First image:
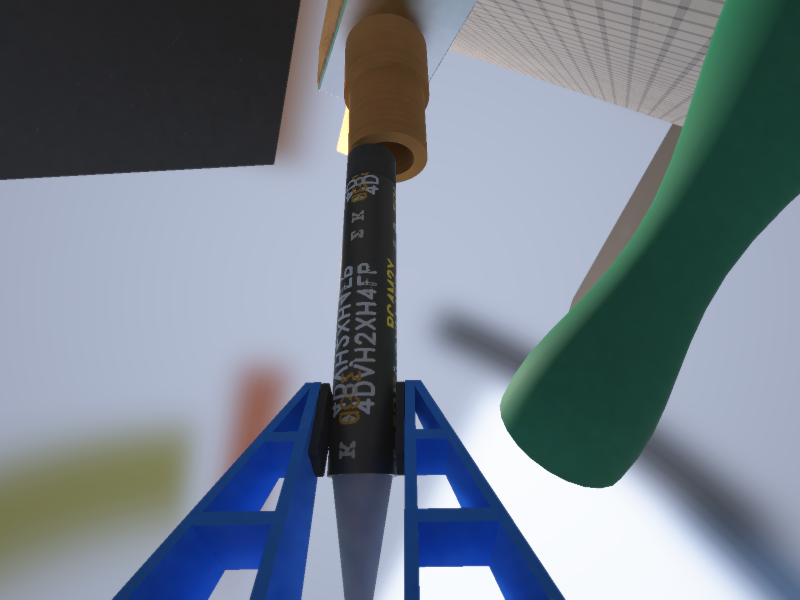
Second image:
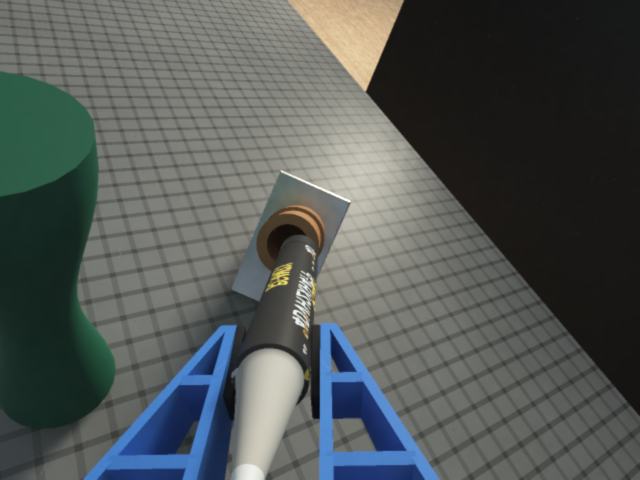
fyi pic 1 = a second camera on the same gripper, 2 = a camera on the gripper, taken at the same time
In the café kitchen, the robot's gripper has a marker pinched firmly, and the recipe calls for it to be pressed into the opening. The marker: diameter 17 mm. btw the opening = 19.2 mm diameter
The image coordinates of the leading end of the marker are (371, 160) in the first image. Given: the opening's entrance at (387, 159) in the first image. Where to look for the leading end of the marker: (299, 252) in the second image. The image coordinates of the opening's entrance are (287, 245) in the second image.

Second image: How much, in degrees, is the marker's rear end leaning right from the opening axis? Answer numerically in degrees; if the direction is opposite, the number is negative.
1

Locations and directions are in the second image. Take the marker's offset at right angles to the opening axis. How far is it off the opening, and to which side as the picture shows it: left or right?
5.5 mm to the right

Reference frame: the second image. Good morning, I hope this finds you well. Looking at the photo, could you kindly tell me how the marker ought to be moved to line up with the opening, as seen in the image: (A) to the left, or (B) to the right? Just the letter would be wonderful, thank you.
A

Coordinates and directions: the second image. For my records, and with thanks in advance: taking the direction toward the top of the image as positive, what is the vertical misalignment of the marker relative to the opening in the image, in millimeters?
-3.1 mm

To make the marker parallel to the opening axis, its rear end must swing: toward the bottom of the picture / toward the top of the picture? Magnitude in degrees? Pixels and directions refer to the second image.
up, 7°

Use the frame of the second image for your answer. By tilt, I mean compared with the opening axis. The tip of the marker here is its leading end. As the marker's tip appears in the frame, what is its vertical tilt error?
Tip tilted up
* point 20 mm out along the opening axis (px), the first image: (388, 207)
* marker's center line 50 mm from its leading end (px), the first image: (368, 283)
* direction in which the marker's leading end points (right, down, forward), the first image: [-0.01, -0.89, 0.46]
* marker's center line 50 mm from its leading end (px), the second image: (290, 291)
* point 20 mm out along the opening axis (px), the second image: (282, 251)
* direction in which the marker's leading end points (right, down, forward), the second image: [0.01, -0.24, 0.97]
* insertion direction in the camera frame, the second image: [0.03, -0.11, 0.99]
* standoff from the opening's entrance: 2.5 mm
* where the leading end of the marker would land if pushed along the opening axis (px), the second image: (299, 251)
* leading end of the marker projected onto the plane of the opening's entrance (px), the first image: (371, 154)
